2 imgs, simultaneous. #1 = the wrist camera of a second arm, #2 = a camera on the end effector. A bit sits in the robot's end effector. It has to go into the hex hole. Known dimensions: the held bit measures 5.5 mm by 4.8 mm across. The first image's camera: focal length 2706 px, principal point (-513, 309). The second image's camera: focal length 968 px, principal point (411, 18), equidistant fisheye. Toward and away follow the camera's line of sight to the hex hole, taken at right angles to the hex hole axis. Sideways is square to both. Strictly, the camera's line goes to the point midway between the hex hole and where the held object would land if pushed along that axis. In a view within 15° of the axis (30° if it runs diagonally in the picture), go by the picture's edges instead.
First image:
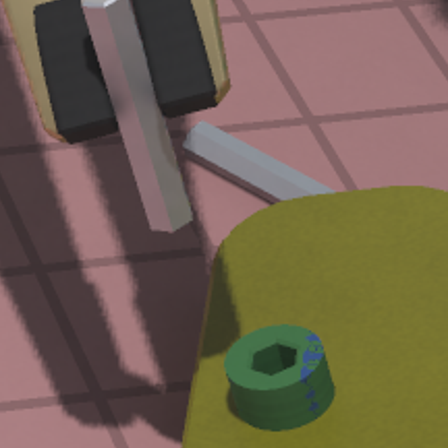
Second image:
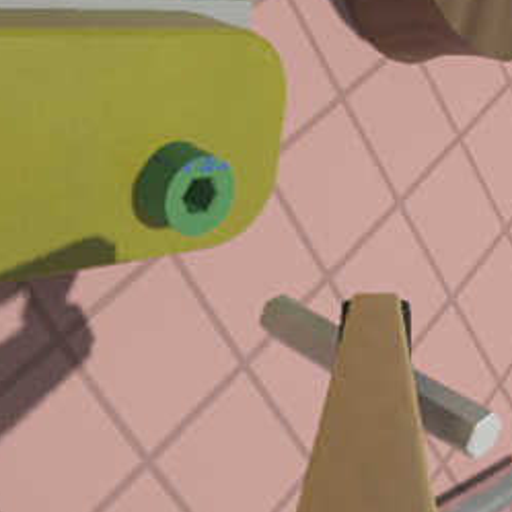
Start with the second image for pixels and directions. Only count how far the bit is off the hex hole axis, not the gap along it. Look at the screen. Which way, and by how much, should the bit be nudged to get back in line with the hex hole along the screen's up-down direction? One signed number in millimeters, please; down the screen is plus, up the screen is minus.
-8.0 mm
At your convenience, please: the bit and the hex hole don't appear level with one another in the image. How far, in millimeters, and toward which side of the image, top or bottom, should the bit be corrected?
Toward the top, 8.0 mm
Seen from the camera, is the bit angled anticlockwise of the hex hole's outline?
Yes
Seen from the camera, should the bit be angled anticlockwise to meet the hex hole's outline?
No
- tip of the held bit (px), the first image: (171, 219)
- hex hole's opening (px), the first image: (273, 356)
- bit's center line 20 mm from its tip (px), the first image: (129, 82)
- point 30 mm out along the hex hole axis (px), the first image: (215, 159)
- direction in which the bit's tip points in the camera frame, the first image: [0.37, 0.75, 0.55]
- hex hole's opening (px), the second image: (201, 196)
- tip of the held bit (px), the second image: (274, 313)
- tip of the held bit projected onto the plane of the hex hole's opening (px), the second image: (179, 252)
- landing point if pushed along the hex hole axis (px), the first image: (210, 346)
